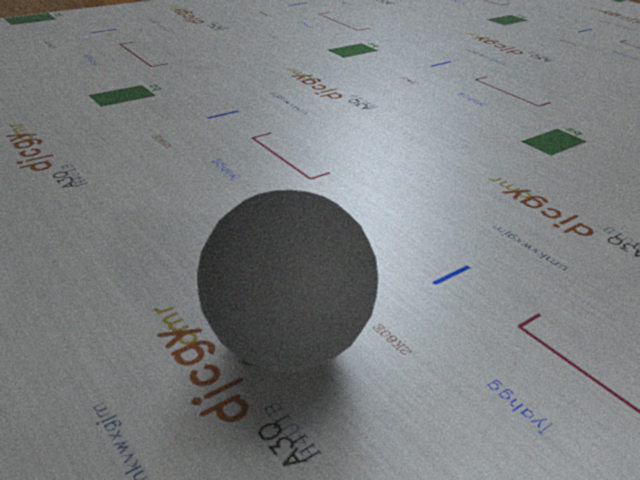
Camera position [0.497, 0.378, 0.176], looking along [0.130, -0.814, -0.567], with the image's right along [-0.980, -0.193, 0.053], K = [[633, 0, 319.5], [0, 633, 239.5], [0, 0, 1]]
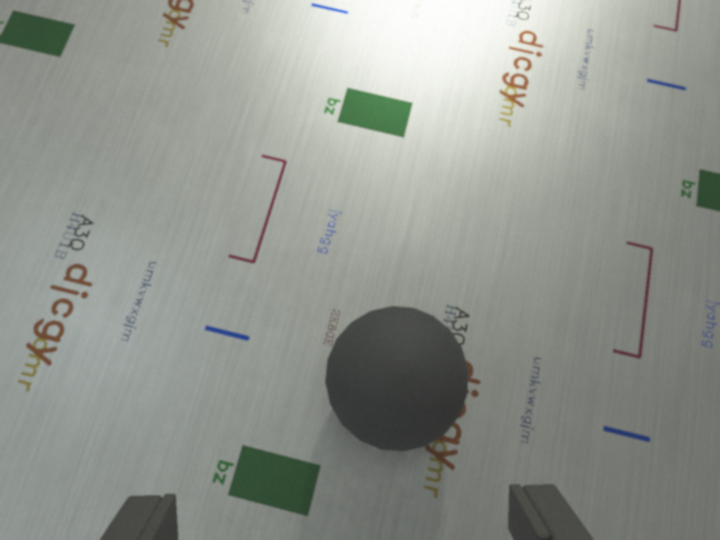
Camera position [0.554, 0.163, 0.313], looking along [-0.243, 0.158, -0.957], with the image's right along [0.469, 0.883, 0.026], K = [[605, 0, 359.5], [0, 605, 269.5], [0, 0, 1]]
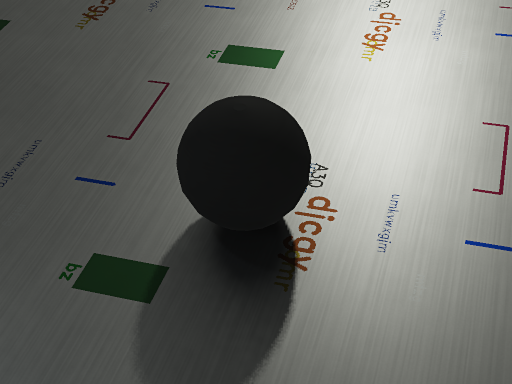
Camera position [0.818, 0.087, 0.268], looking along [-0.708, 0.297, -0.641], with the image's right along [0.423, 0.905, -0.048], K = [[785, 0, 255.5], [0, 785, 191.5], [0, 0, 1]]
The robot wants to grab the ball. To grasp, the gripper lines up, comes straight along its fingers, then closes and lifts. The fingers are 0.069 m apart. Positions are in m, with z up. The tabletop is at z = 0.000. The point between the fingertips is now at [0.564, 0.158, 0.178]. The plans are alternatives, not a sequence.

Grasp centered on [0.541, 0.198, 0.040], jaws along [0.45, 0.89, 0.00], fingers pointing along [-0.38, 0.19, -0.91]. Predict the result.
It's held firmly, and lifts cleanly.

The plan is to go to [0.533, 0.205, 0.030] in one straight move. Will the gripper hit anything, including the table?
Yes.
